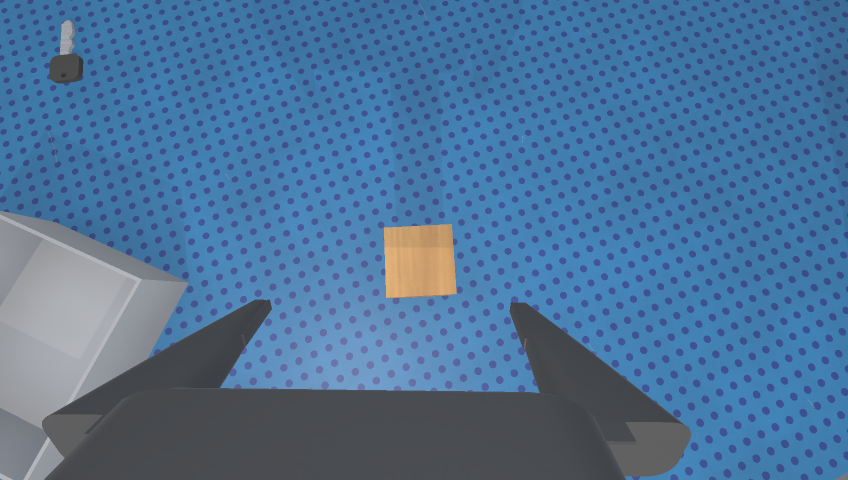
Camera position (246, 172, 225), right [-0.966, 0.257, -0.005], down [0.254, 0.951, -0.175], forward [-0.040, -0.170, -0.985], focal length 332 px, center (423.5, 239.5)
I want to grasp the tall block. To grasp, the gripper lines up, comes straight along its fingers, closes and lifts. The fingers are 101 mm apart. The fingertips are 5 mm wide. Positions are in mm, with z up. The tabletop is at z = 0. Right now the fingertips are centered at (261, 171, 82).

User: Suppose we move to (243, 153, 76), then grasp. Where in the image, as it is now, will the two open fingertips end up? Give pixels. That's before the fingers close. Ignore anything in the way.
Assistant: (310, 255) and (534, 258)

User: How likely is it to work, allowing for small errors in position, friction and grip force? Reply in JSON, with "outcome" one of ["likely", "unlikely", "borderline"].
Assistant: {"outcome": "borderline"}

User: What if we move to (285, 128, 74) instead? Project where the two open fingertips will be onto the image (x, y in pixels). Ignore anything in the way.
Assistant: (212, 227) and (428, 229)

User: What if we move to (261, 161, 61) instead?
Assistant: (287, 283) and (493, 286)
